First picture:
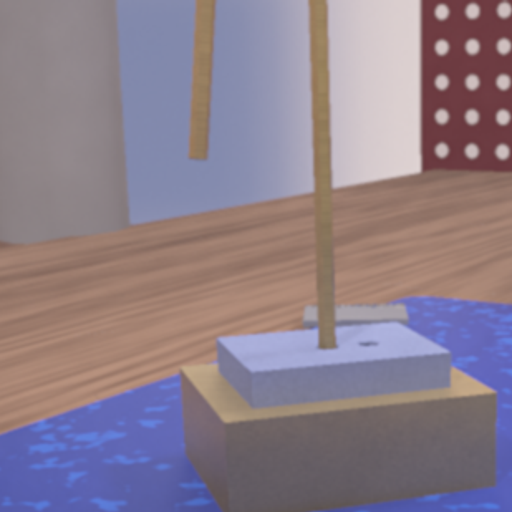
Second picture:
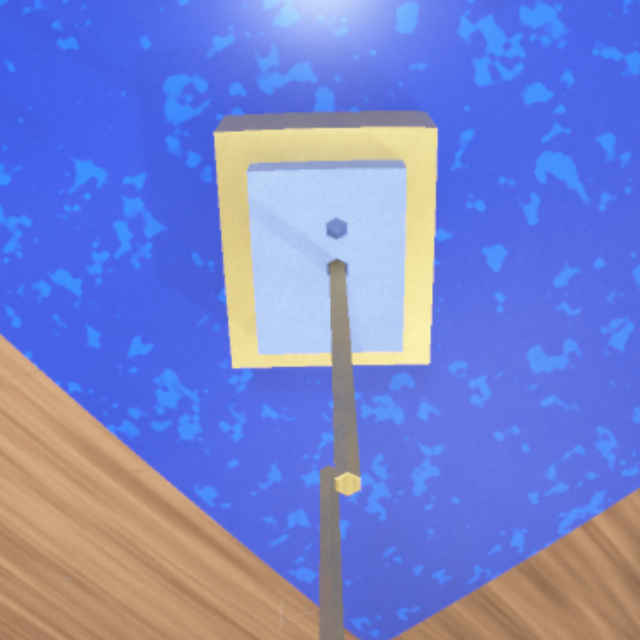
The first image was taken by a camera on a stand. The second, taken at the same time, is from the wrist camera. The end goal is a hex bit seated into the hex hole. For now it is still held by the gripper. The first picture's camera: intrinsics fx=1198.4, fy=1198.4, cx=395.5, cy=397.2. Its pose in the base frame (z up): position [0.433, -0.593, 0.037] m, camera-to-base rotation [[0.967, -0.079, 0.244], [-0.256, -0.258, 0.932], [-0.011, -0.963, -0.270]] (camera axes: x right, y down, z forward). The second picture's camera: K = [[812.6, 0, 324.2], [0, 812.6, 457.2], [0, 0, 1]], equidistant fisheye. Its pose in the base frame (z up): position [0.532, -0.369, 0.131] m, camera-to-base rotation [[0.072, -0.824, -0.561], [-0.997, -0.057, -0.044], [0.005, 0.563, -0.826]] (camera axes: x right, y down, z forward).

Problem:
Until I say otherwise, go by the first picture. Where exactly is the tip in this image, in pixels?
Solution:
(198, 159)

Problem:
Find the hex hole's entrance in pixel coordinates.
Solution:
(368, 343)

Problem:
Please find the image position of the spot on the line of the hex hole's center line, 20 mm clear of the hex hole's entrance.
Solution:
(366, 239)

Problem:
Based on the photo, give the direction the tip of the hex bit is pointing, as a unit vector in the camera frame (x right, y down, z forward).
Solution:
[-0.09, 0.97, 0.23]

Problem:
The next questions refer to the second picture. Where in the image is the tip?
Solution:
(329, 473)

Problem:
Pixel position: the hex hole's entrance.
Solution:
(336, 229)

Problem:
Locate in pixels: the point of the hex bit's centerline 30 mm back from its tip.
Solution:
(330, 582)

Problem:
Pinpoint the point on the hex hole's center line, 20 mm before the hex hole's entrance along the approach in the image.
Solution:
(338, 267)

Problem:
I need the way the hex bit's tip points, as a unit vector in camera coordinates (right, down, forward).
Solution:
[0.00, -0.47, 0.88]

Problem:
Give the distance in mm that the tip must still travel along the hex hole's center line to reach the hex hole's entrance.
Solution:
36 mm

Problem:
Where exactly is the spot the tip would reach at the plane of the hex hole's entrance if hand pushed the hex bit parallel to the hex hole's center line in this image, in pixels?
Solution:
(327, 372)

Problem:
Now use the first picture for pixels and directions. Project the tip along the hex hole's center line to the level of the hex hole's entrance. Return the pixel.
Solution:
(208, 355)

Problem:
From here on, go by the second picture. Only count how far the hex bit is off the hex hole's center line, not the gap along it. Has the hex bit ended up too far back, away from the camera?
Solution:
Yes

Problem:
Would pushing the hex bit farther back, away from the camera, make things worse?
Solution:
Yes

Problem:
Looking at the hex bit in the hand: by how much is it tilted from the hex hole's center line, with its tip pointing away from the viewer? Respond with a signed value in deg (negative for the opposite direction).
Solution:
6

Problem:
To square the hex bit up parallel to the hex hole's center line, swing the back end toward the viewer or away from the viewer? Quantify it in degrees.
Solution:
Away, 6 degrees

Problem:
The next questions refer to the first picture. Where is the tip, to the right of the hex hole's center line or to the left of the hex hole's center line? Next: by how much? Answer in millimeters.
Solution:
Left, 30 mm

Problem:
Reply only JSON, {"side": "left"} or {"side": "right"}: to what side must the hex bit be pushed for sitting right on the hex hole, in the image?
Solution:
{"side": "right"}
